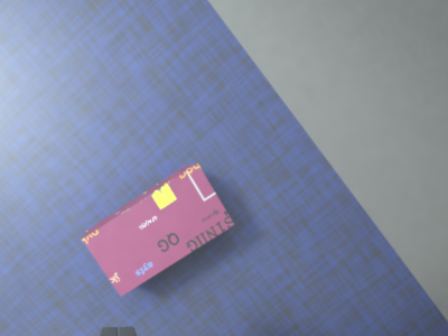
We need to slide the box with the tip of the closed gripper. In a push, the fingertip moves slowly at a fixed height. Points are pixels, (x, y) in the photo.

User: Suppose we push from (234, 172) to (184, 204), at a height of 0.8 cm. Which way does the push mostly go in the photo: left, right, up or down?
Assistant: left

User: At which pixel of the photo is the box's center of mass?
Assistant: (154, 228)

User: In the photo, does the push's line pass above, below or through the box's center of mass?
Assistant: Through it

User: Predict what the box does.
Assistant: It slides along with almost no turn.
